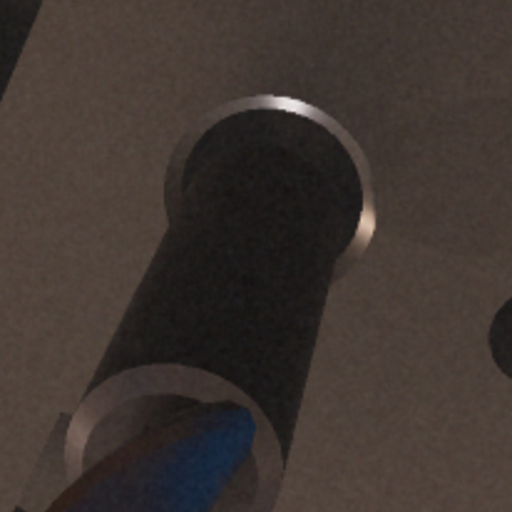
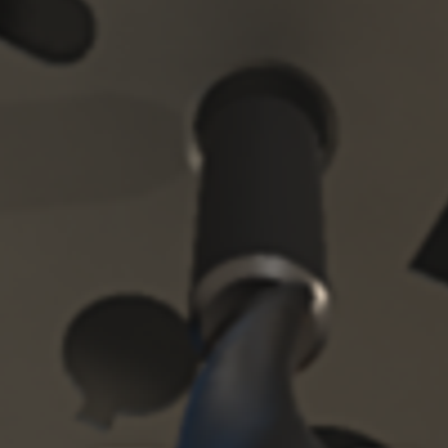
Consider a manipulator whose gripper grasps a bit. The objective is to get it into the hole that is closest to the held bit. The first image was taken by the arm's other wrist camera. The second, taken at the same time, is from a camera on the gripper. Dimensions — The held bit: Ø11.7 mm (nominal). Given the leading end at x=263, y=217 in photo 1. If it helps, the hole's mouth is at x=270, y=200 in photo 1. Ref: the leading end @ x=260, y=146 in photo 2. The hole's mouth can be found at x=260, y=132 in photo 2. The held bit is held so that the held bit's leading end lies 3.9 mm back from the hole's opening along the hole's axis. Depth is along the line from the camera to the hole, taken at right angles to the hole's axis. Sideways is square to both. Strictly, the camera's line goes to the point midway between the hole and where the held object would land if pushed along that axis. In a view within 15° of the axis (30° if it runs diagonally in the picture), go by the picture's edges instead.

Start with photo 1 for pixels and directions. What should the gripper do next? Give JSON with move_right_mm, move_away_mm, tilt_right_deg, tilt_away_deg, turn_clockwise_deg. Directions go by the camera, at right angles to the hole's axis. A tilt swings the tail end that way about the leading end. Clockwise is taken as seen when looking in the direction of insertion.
{"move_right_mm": 0.0, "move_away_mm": 0.0, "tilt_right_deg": 0, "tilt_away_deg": 0, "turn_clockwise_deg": 0}
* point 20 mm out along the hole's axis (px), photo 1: x=234, y=300
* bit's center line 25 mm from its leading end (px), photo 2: x=259, y=248
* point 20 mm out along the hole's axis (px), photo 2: x=259, y=209
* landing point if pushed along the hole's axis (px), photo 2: x=260, y=132
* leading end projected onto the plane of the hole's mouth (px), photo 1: x=270, y=200
